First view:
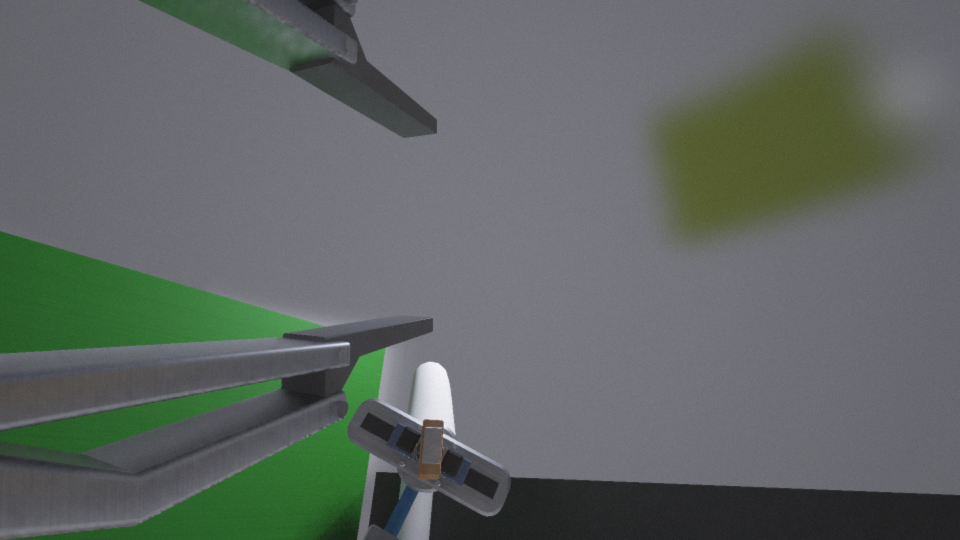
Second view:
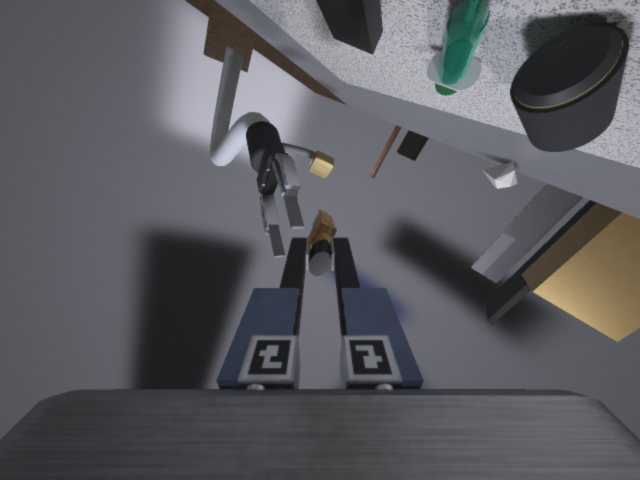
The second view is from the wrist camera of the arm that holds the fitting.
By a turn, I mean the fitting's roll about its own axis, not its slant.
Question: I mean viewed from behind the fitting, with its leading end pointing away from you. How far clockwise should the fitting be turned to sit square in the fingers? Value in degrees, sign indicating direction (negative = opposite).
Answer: -24
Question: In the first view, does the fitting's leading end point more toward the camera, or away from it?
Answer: Toward
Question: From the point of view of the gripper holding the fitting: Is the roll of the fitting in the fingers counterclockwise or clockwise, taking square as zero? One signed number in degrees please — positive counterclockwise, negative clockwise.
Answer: -24
